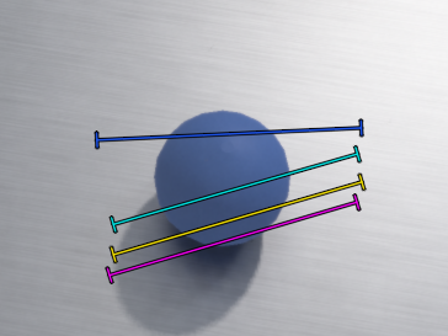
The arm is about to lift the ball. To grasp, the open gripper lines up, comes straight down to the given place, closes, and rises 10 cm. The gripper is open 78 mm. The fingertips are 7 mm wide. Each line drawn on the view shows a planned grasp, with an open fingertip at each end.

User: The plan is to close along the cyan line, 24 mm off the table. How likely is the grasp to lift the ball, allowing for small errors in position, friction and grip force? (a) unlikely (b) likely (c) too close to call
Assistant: b
